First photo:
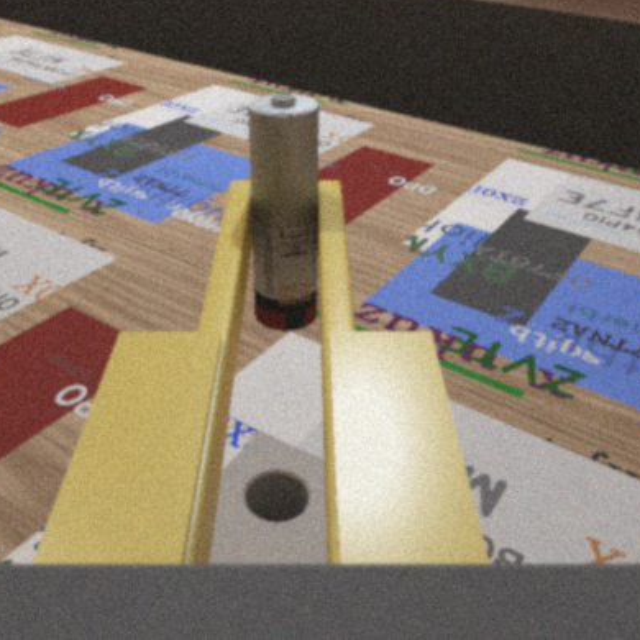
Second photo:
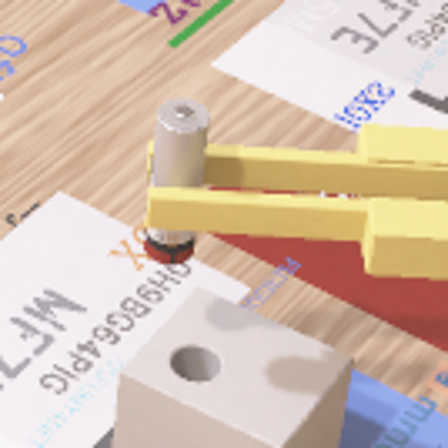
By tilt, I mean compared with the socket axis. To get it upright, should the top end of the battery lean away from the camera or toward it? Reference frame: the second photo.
away

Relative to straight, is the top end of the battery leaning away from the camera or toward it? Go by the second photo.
It leans 2 degrees toward the camera.

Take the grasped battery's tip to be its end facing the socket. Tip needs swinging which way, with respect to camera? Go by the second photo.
Toward the camera.

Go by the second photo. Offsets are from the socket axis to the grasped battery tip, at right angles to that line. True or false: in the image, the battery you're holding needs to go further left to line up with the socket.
False
